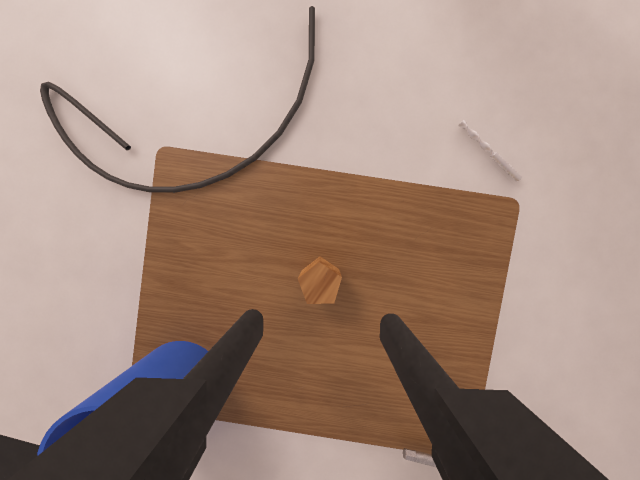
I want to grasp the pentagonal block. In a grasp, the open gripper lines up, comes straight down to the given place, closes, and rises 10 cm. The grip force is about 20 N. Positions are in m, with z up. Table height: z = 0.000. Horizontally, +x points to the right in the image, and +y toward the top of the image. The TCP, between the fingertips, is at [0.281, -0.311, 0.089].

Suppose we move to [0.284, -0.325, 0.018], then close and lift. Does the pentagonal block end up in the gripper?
No.
